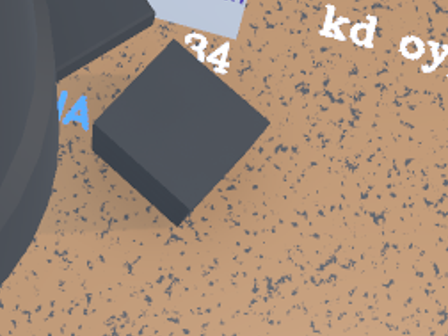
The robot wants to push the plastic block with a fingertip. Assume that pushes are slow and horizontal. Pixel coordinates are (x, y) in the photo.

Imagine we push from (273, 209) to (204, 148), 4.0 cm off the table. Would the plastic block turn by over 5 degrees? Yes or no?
No
